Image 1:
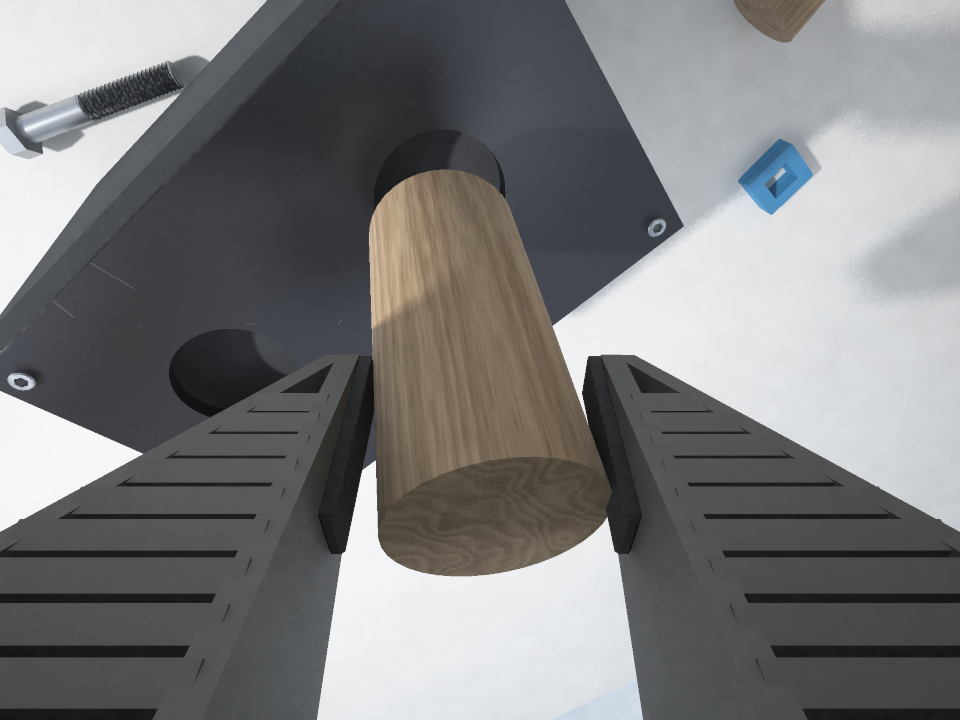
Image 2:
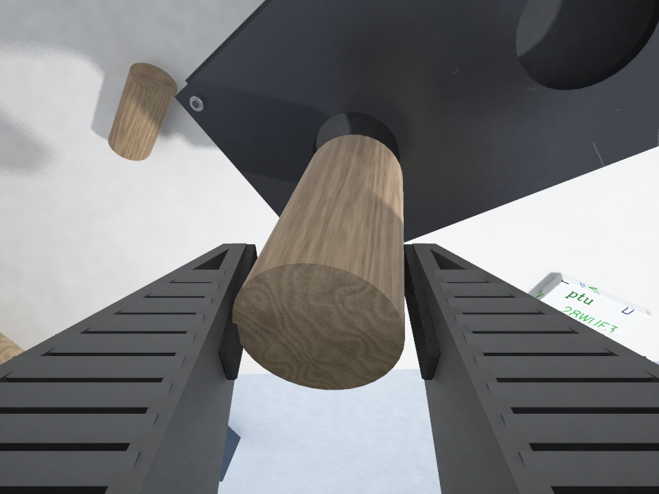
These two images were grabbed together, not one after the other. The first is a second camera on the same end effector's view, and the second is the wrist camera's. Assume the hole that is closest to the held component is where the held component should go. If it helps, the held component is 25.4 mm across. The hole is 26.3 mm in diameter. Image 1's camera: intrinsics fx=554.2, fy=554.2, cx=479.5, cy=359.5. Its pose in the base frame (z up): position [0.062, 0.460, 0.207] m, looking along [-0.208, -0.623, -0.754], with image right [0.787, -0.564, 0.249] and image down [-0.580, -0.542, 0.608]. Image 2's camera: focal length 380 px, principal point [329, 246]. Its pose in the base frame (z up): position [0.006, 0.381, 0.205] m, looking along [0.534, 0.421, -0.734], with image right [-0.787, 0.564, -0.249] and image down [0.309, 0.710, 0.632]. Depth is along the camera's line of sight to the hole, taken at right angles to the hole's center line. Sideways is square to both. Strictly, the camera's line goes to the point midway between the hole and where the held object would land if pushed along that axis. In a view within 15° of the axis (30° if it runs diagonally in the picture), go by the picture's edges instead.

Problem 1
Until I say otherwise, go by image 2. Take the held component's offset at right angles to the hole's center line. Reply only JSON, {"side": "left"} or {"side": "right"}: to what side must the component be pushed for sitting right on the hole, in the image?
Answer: {"side": "left"}
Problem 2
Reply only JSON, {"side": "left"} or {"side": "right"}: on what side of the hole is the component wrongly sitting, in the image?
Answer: {"side": "right"}
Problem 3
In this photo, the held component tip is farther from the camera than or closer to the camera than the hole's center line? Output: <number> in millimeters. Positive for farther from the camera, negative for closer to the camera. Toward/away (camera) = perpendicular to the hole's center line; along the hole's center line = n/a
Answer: -1.3
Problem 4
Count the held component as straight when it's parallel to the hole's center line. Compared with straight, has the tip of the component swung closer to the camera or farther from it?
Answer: farther
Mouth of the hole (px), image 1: [441, 198]
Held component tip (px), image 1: [442, 237]
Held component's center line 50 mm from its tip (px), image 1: [490, 485]
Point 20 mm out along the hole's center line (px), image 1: [464, 244]
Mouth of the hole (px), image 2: [355, 156]
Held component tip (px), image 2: [354, 182]
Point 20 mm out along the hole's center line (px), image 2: [339, 191]
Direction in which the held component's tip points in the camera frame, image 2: [0.15, -0.54, 0.83]
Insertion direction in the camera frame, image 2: [0.25, -0.63, 0.73]
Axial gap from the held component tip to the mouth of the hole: 15.5 mm
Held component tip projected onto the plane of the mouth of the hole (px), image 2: [364, 155]
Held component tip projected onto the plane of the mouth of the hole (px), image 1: [427, 202]
